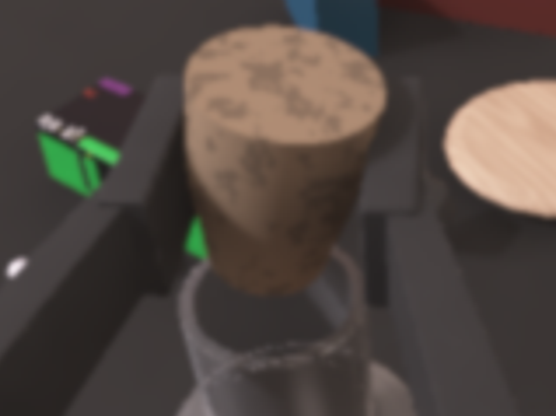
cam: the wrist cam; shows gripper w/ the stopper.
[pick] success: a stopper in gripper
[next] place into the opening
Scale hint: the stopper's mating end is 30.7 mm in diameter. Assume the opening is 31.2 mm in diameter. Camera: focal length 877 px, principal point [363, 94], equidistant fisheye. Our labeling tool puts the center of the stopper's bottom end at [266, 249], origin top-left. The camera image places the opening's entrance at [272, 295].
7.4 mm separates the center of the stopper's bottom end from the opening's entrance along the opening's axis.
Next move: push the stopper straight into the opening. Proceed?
No. Swing the stopper's top 10° left and 4° away from the camera, pivoting on its leading end. Move the stopper 5.0 mm towards the camera. Then guide it straight in.
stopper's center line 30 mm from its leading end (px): [280, 125]
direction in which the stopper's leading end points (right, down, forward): [-0.15, 0.81, 0.57]
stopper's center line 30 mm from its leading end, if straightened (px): [247, 120]
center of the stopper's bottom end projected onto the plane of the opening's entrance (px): [271, 277]
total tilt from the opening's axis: 11°
